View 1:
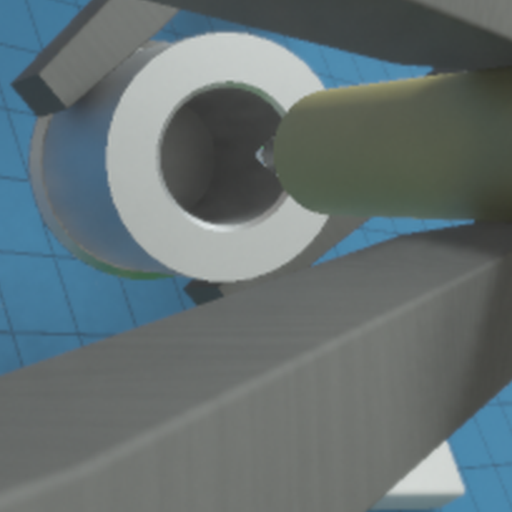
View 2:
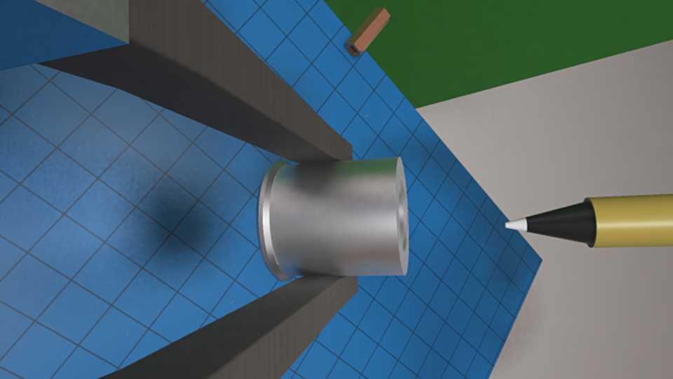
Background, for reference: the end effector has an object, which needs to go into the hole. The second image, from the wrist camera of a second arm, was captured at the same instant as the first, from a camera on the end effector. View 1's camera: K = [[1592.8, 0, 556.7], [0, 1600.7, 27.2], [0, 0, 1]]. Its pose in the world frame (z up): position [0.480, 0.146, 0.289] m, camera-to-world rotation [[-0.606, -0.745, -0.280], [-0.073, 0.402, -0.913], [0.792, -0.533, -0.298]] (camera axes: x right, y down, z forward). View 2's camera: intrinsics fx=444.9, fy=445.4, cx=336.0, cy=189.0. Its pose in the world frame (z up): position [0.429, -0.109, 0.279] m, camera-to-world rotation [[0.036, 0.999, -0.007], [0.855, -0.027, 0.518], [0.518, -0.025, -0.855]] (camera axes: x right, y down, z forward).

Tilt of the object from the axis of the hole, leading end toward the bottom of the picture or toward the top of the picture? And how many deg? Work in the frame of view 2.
0°
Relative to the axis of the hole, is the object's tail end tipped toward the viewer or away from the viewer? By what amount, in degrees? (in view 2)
0°
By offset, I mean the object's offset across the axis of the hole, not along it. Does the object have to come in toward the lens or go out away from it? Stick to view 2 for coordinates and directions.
in
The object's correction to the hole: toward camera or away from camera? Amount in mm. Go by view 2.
Toward camera, 5 mm.
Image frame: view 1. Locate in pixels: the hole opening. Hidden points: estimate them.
[229, 156]
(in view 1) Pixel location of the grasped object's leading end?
[261, 155]
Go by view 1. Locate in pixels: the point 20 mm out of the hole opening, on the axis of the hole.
[288, 153]
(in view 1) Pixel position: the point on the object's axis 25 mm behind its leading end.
[352, 151]
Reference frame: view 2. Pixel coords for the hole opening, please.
[403, 215]
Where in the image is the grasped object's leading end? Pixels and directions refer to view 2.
[505, 225]
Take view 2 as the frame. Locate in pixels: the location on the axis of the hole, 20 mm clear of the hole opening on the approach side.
[480, 212]
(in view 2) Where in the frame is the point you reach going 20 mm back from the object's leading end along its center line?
[588, 222]
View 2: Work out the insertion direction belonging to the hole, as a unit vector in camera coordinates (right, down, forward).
[-0.97, 0.05, 0.24]
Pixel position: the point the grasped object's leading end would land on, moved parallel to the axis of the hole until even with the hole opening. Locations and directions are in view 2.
[405, 228]
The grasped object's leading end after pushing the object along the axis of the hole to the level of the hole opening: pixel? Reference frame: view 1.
[186, 158]
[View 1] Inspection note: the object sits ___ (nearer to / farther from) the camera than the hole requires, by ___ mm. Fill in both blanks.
Nearer to, 6 mm
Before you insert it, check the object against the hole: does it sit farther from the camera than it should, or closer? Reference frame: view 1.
Closer
